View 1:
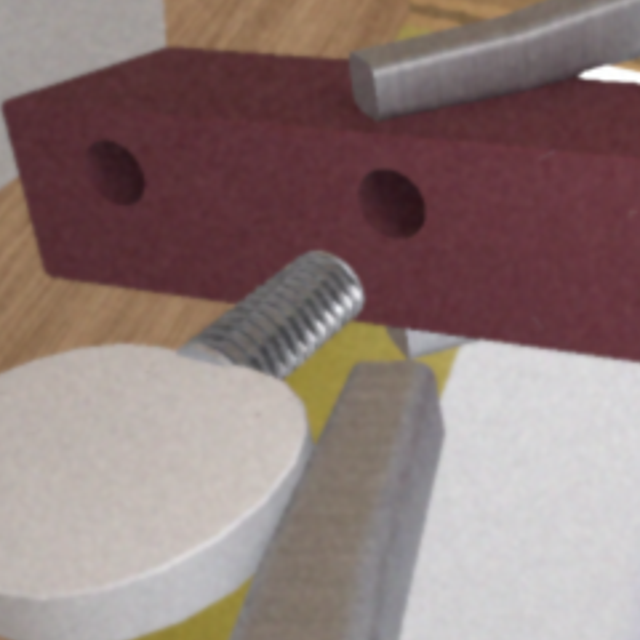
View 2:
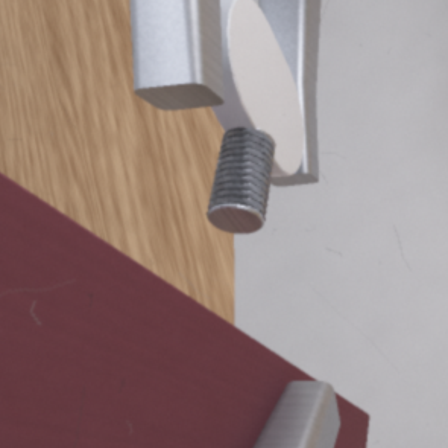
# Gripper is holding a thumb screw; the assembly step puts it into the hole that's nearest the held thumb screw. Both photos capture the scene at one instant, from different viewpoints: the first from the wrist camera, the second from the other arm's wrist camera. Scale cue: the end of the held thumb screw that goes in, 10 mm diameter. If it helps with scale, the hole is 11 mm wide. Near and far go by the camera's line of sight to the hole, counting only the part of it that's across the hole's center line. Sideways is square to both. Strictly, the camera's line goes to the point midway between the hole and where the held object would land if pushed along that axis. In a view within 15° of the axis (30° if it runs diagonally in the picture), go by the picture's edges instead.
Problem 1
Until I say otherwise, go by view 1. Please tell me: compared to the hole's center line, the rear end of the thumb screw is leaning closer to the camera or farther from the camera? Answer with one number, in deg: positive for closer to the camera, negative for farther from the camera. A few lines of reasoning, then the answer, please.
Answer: If it were straight, the thumb screw would be seen about 46° from end-on
It's seen about 53° from end-on
Its rear end leans 53 - 46 = 7° farther from the camera, so its tip points closer to the camera
So: -7
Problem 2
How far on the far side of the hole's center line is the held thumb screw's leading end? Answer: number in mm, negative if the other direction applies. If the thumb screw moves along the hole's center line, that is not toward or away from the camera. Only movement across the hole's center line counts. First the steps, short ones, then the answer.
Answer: View 1: tip at (331, 283), hole at (391, 204)
View 2: tip at (235, 221), hole at (222, 354)
Let g be the gap along the axis, d the offset away from view 1's camera, and s the offset downward in view 1
s ≈ 3.6 mm
In view 1 it looks 11.1 mm out along the axis: 0.65 g + 0.76 d - 0.01 s = 11.1
In view 2 it looks 24.1 mm out along the axis: 0.98 g - 0.22 d + 0.04 s = 24.1
Solving: g = 23.3 mm, d = -5.2 mm
So: -5.2
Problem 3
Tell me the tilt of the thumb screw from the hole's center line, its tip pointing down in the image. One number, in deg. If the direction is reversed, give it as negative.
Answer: -2
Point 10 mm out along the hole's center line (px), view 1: (350, 233)
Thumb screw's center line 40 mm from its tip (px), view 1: (26, 533)
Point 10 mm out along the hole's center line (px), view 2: (234, 301)
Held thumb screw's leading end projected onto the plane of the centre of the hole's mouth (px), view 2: (206, 345)
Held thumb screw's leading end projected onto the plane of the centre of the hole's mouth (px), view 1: (431, 206)
